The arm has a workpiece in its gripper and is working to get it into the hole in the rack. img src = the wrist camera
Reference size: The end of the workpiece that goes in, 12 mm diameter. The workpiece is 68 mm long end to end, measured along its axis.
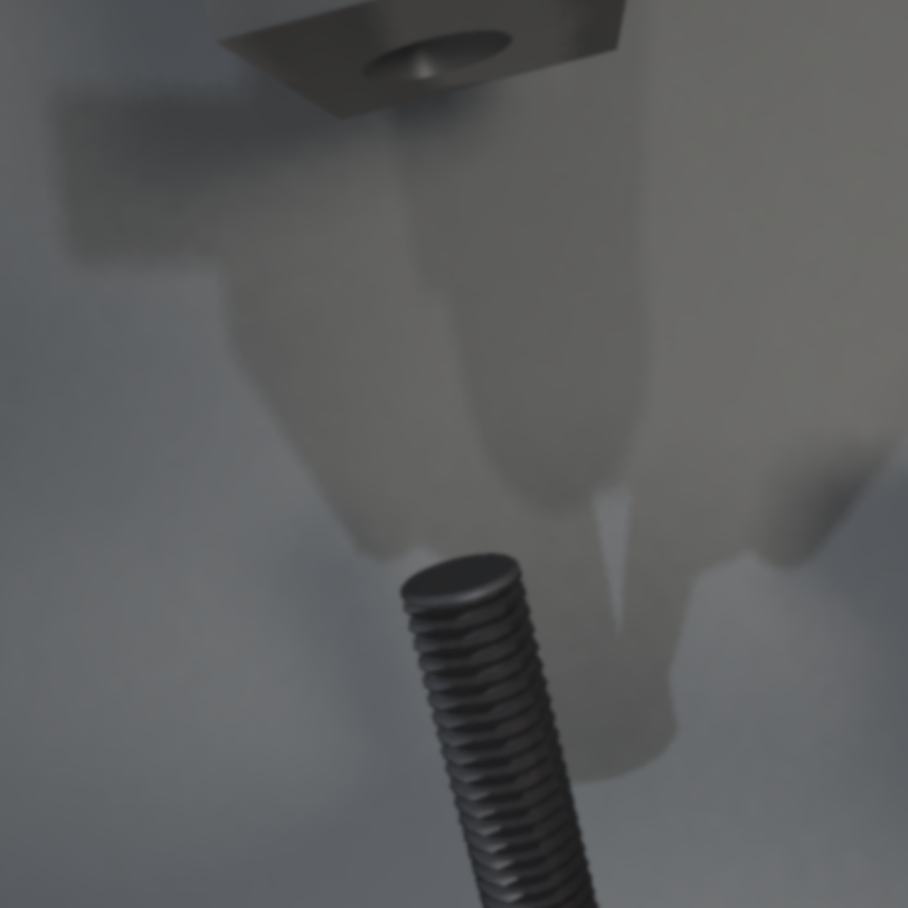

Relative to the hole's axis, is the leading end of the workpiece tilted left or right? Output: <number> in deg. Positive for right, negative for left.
1

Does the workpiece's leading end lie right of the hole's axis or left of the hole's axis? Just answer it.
Left

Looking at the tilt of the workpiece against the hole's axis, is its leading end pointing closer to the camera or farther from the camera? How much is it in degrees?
1° closer

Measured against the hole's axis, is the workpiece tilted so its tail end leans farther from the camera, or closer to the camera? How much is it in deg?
1° farther

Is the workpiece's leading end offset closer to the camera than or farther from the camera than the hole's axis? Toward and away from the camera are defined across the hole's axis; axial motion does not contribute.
Closer

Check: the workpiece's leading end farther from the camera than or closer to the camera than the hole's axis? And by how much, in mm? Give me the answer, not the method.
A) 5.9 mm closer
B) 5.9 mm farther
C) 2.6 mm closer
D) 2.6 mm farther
C
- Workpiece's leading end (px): (458, 574)
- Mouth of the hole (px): (437, 56)
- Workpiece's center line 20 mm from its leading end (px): (504, 759)
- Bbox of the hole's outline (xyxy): [362, 30, 512, 80]
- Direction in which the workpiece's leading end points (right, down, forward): [-0.20, -0.94, -0.28]
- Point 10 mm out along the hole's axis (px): (466, 179)
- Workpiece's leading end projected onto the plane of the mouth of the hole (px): (326, 74)
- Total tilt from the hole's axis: 2°
